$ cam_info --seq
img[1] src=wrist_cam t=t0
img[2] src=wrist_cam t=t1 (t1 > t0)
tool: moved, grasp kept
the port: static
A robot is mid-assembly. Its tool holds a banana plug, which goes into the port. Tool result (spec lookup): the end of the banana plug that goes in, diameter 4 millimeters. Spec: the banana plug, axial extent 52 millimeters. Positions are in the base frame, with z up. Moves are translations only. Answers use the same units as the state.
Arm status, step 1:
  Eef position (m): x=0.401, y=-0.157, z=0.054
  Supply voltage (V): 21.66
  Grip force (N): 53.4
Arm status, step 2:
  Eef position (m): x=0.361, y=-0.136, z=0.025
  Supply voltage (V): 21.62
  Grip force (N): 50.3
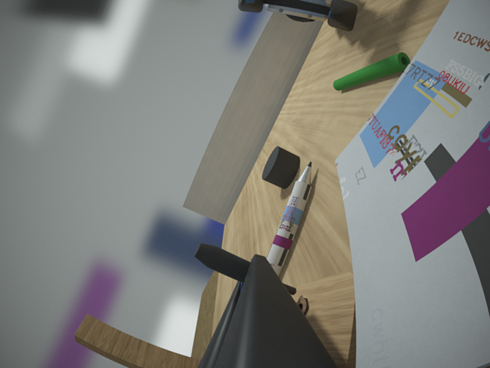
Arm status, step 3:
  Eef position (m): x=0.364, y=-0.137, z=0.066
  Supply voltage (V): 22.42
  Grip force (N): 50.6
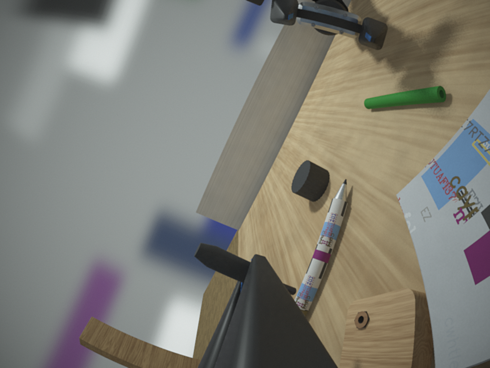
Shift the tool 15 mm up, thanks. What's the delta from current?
x=0.000, y=0.000, z=0.015

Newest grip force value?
50.6 N

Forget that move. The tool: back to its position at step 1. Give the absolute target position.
x=0.401, y=-0.157, z=0.054
